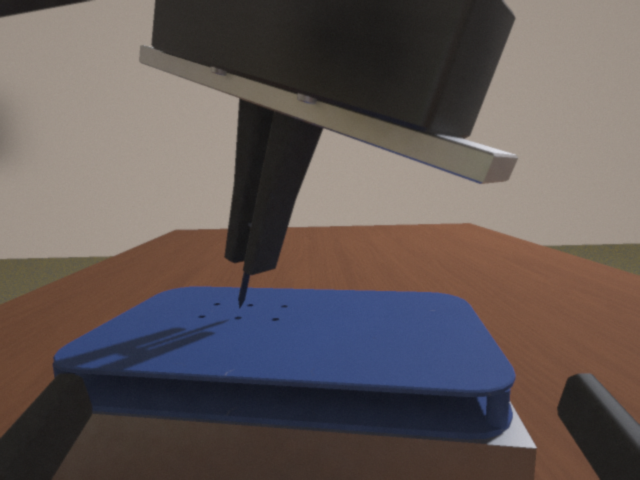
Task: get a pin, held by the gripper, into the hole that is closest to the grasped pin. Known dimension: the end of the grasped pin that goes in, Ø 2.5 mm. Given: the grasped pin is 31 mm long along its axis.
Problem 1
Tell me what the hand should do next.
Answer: Tilt the pin's upper end 12.4° left and 15.3° away from the camera, pivoting on its bottom. Shift the pin 0.8 mm left. Then guide it straight in.
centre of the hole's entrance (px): (237, 318)
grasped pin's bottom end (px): (239, 308)
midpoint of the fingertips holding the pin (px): (249, 264)
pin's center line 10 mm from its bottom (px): (244, 283)
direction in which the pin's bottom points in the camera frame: [-0.25, 0.90, 0.36]
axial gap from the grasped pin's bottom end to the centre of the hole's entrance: 3.3 mm
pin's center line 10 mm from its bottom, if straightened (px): (238, 280)
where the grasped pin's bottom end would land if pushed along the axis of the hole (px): (240, 317)
